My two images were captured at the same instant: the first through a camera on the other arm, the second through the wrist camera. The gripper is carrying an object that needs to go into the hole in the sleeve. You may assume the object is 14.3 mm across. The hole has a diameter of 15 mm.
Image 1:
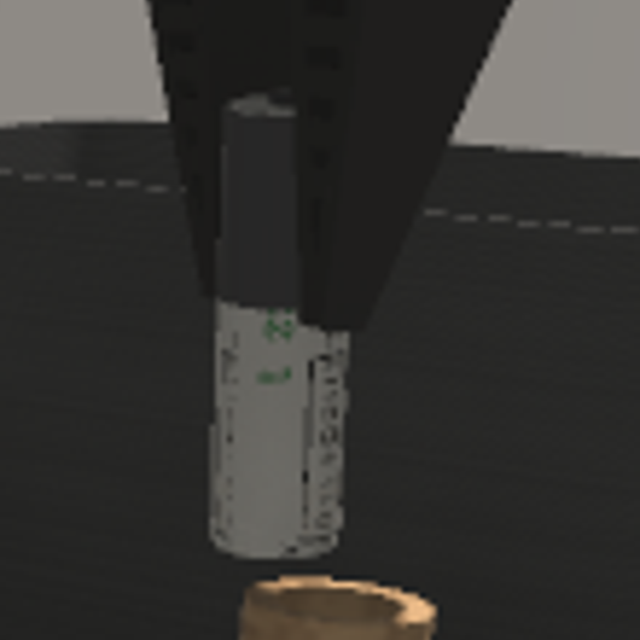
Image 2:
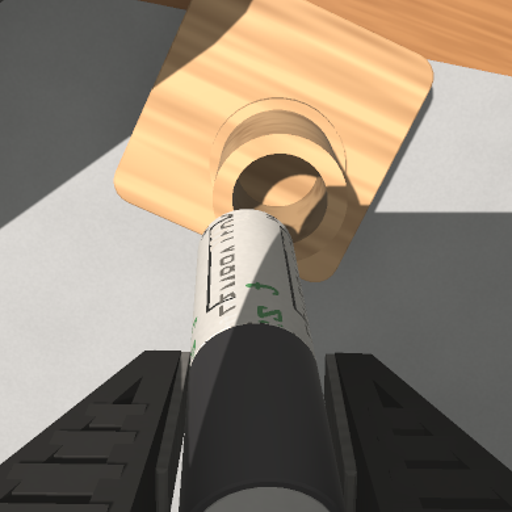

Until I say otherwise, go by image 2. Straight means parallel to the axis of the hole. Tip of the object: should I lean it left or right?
Right.
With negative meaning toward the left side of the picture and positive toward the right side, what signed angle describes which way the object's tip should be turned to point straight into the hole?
+3°
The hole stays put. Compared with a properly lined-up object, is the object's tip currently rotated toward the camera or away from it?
The tip is rotated 6° toward the camera.
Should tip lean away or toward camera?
away
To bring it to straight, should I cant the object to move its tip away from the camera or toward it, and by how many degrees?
Tip away from the camera, 6°
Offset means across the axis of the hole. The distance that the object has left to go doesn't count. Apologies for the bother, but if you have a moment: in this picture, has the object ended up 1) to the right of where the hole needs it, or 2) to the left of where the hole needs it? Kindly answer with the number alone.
2
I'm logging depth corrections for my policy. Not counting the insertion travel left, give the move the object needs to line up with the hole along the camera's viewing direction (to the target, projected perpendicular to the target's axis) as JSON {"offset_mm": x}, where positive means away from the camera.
{"offset_mm": -6.1}
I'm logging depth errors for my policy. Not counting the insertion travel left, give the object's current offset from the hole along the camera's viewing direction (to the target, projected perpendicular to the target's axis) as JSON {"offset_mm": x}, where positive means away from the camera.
{"offset_mm": 6.1}
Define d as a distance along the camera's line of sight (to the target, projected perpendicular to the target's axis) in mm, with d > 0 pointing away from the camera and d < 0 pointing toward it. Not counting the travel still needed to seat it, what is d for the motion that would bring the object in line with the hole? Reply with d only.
-6.1
